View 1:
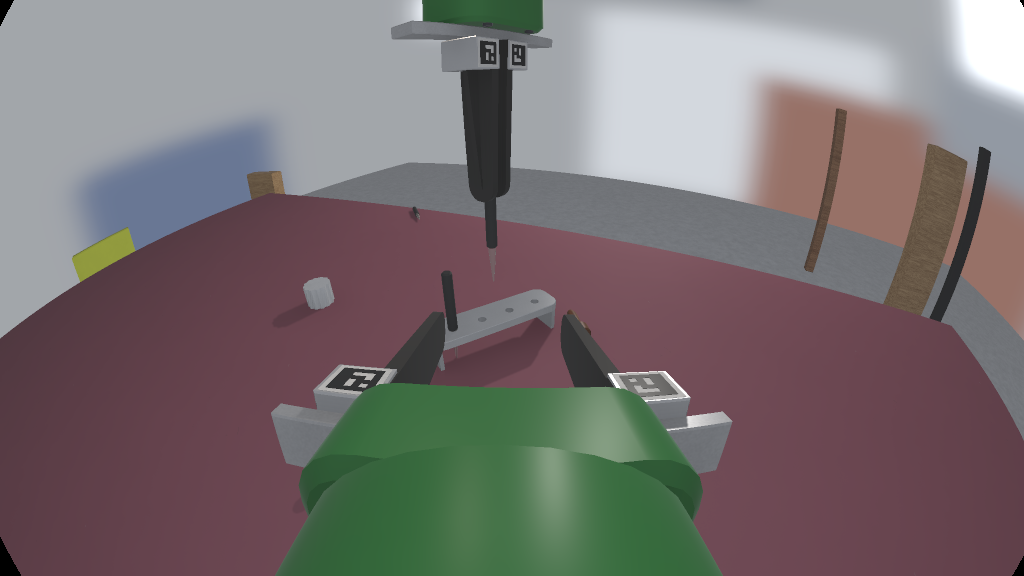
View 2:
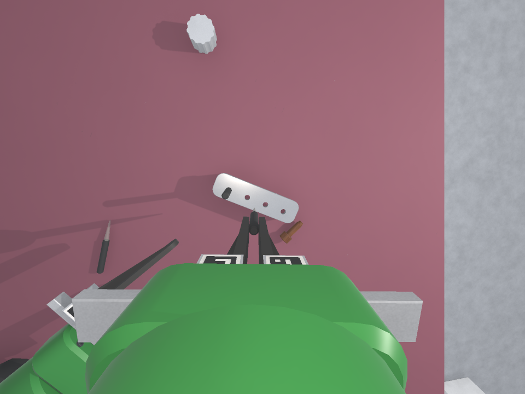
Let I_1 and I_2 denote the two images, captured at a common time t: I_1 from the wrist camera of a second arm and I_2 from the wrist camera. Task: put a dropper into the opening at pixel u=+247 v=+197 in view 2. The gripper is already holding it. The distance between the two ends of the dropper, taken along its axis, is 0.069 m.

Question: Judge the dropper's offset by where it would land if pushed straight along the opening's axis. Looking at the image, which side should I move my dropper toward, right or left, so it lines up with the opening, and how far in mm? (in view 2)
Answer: Left, 6.8 mm
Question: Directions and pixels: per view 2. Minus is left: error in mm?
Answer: 6.8 mm
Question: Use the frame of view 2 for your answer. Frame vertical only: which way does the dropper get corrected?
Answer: Toward the top
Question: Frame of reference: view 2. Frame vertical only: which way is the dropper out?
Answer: Toward the bottom
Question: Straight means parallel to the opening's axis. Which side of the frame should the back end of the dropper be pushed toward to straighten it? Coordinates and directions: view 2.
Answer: Right
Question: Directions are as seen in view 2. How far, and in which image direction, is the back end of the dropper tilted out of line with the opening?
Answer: 2.7° to the left
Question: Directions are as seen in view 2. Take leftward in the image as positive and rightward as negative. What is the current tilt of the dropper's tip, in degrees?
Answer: -2.7°
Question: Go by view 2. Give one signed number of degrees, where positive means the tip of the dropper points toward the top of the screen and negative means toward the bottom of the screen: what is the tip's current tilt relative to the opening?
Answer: 1.9
